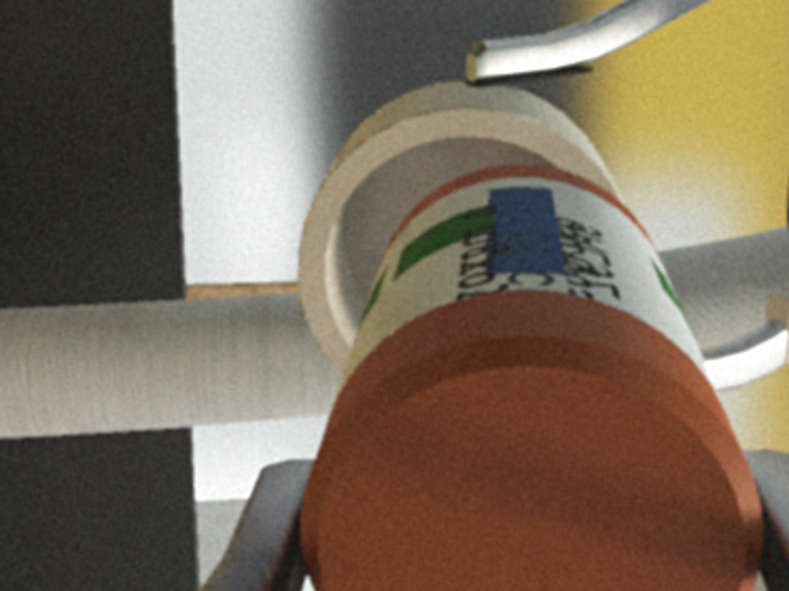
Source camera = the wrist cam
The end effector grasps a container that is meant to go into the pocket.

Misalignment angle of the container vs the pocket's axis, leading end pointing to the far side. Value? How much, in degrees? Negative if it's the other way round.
-1

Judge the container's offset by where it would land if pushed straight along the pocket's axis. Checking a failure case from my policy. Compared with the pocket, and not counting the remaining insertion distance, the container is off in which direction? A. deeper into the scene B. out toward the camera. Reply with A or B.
B

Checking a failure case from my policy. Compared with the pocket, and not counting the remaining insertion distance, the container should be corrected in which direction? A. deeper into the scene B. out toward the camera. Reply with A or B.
A

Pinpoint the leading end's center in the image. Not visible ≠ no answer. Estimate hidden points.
(518, 298)

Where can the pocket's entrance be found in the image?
(467, 277)

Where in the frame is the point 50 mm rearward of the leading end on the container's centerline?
(525, 470)

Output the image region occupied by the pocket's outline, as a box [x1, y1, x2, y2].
[325, 137, 609, 404]

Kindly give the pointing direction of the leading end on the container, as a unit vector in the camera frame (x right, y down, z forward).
[0.07, -0.34, 0.94]

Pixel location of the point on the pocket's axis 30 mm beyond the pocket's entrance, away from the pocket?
(466, 346)

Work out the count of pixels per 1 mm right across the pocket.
5.8

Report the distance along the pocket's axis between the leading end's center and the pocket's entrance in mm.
18.1 mm

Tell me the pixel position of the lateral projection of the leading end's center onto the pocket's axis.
(466, 316)

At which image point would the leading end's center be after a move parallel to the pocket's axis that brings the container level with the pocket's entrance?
(513, 260)

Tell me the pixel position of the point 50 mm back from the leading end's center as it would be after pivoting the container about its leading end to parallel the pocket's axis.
(540, 464)
